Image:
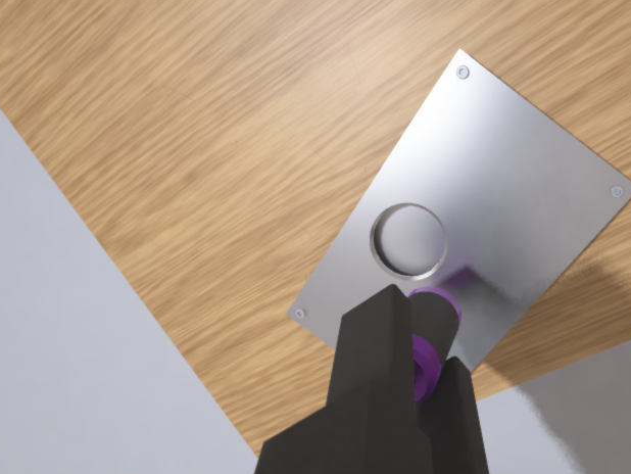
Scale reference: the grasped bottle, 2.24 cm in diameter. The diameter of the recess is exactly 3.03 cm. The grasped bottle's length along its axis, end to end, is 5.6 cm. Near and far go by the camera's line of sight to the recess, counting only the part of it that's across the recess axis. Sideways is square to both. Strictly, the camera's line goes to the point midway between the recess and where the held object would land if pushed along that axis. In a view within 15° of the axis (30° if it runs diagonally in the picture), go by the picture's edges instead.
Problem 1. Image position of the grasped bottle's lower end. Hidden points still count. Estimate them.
(432, 311)
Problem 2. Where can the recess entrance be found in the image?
(408, 242)
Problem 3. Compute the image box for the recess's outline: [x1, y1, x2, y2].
[372, 206, 444, 277]
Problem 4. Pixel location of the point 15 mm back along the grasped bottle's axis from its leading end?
(422, 330)
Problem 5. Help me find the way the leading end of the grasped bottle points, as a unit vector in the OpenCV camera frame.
[0.29, -0.43, 0.85]
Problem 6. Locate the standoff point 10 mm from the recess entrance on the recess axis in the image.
(403, 249)
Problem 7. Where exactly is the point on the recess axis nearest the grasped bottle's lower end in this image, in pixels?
(395, 260)
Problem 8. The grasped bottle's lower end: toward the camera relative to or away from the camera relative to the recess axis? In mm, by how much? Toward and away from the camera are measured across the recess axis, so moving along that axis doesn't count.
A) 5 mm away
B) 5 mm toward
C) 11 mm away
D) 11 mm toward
C
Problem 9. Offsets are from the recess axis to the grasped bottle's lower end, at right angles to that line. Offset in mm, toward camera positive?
-11 mm
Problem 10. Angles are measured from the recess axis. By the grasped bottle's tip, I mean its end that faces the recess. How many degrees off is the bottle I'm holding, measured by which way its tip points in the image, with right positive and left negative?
3°
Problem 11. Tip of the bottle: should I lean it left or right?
Left.
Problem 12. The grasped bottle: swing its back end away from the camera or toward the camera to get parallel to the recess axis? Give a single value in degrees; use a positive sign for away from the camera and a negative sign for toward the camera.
-8
